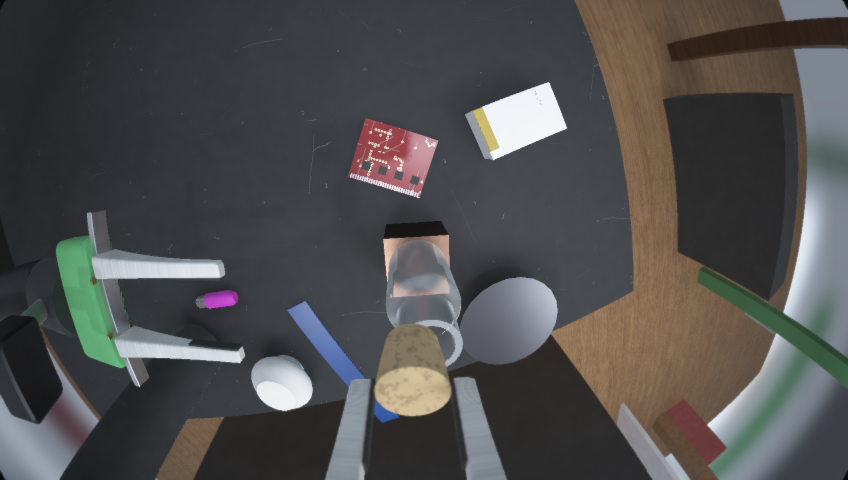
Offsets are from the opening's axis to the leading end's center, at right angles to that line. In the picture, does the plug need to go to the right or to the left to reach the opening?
It needs to go to the right.
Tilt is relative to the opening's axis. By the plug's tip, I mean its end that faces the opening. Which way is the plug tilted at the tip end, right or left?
Right
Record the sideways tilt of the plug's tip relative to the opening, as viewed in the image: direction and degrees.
Right, 2°
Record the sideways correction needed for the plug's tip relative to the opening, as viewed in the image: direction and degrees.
Left, 2°
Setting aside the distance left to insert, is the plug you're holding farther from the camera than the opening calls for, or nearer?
Nearer
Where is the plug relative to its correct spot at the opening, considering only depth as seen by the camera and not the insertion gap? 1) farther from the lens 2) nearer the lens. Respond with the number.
2
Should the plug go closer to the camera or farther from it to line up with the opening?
Farther
